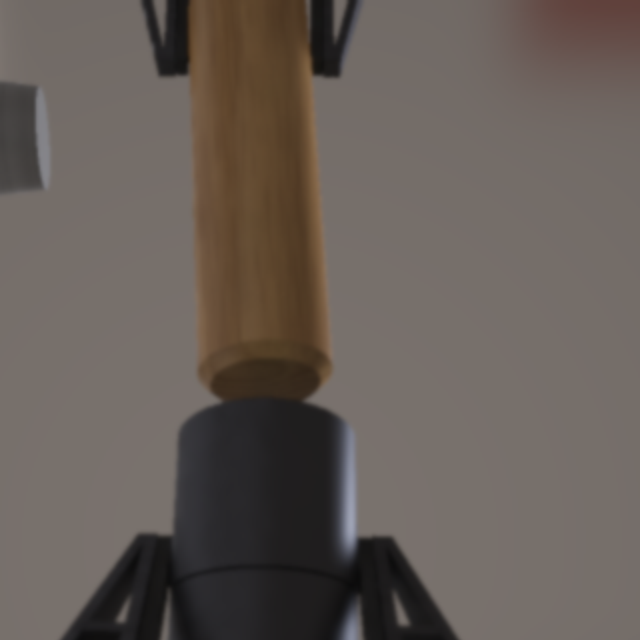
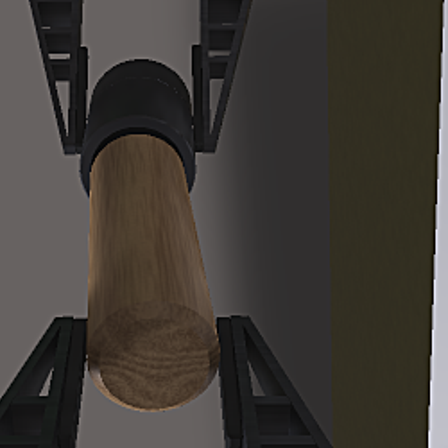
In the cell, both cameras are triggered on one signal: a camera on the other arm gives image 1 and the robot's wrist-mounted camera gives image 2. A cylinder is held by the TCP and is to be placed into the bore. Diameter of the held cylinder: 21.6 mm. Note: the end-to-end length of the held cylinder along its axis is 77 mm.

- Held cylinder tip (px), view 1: (265, 384)
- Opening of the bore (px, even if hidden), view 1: (266, 438)
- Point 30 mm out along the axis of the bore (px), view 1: (269, 278)
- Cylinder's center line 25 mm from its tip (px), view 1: (259, 249)
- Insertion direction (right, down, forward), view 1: [-0.02, 0.93, -0.36]
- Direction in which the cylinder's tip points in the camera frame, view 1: [0.04, 0.95, -0.32]
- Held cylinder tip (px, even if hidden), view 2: (137, 175)
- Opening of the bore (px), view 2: (137, 171)
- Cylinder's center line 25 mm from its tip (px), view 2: (141, 223)
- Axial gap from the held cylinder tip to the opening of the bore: 8.2 mm
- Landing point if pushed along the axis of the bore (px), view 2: (138, 161)
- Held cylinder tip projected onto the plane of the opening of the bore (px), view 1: (264, 431)

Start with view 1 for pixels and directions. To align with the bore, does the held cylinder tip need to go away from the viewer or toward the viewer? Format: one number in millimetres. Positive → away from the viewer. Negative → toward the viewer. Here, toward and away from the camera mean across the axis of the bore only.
2.7

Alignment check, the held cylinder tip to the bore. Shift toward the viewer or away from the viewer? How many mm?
2.7 mm away

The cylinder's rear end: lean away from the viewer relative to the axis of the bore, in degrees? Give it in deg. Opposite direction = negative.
-2

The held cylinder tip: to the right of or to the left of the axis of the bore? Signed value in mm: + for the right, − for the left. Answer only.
-0.2

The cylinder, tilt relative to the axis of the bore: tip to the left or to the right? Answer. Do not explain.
Right

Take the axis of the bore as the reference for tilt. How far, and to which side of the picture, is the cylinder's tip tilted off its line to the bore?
3° to the right

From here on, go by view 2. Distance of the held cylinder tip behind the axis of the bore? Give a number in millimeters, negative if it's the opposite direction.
-2.7
